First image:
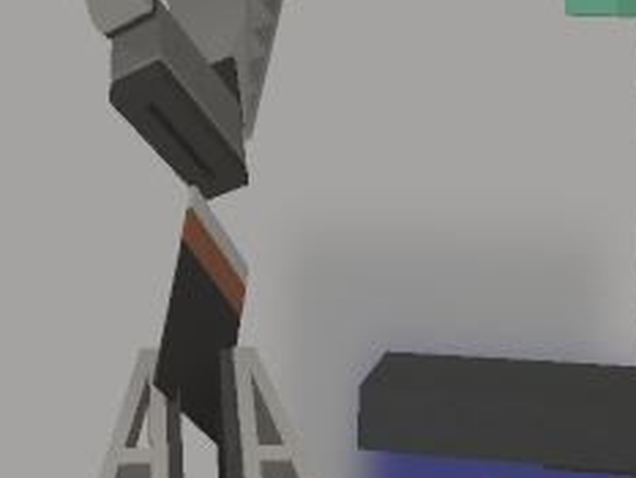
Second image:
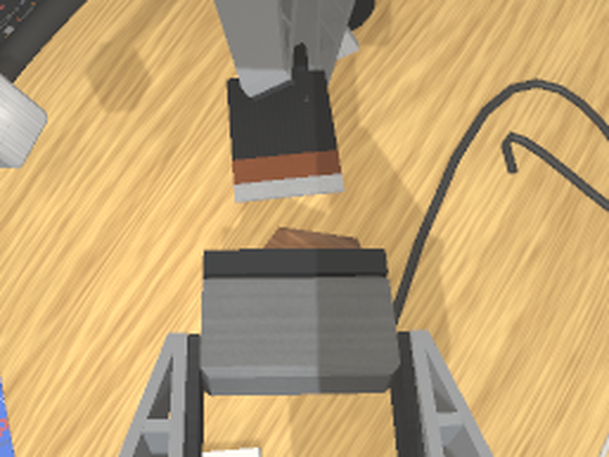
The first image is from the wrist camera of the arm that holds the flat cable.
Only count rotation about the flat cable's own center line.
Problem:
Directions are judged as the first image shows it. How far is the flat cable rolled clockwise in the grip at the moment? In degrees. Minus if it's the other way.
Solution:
-28
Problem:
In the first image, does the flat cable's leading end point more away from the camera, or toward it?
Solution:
away
